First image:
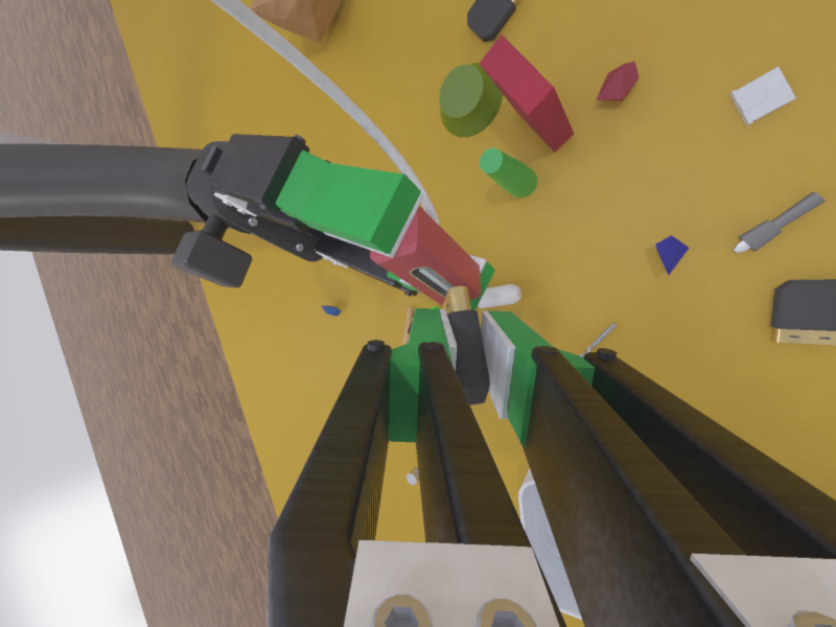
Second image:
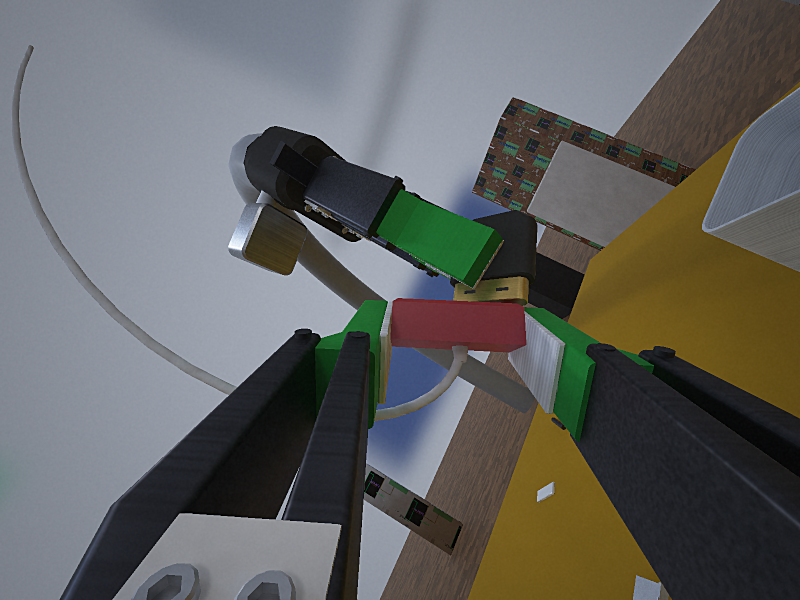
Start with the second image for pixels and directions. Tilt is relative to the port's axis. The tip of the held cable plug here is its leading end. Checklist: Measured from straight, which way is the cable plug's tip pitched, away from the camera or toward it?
The tip is pitched 6° toward the camera.
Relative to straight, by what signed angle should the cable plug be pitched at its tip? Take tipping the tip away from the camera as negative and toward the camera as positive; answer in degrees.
-6°
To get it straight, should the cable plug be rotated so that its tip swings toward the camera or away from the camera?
Away from the camera
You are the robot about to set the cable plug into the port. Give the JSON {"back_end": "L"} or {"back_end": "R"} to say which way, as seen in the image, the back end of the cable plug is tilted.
{"back_end": "R"}
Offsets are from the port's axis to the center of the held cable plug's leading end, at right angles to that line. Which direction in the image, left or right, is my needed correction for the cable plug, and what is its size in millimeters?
Left, 11.3 mm
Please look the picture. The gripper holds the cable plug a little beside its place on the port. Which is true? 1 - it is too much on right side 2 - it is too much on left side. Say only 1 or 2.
1
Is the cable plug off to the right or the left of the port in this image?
The right
